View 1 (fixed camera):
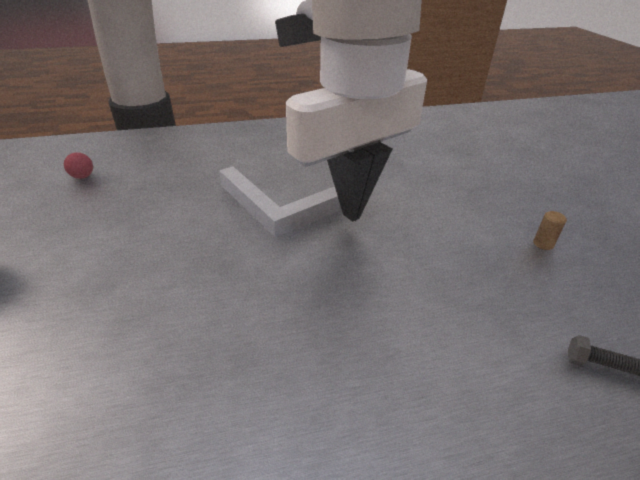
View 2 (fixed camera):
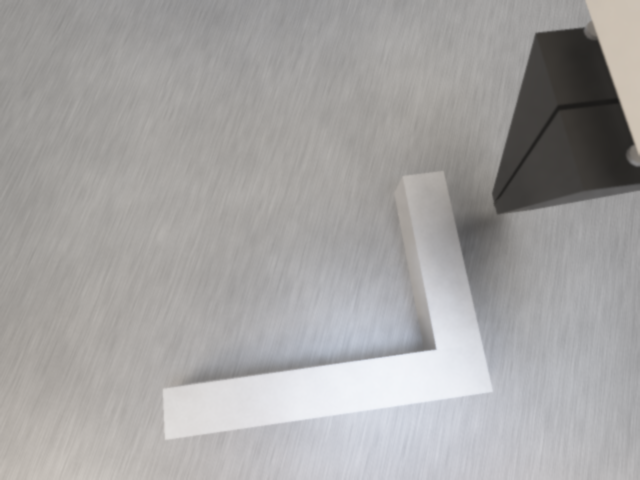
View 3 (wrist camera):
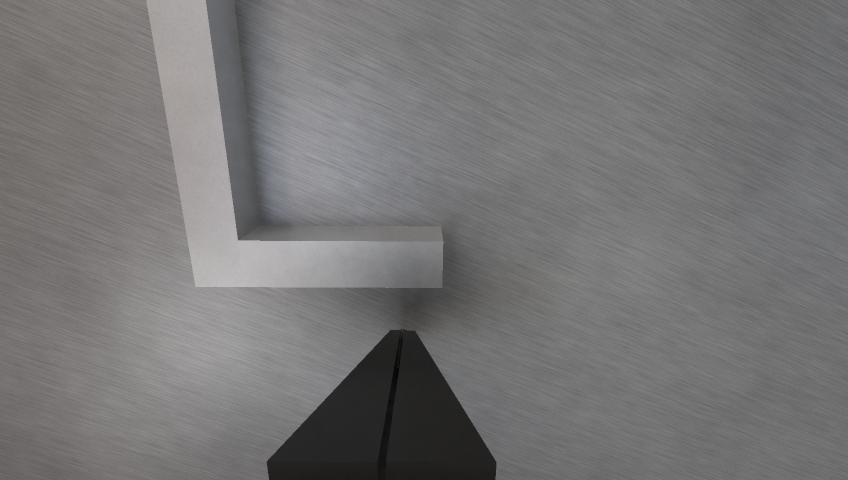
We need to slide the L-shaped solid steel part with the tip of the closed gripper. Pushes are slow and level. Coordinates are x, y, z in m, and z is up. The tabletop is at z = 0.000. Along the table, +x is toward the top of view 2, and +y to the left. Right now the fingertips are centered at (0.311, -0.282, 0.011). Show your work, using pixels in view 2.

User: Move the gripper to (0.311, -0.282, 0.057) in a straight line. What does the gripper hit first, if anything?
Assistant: Path of the gripper's tip: (510, 202) to (571, 155)
Height above the table: 0.011 m to 0.057 m
Nothing is in the way.
Answer: Nothing
